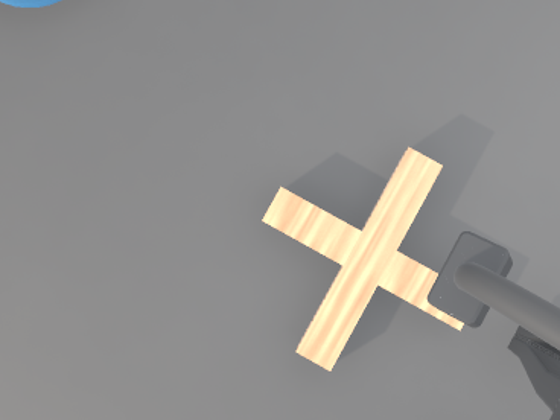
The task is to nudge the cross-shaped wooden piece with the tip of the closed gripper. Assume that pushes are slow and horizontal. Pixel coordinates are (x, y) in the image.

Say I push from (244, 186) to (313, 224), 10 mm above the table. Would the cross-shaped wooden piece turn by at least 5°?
No.
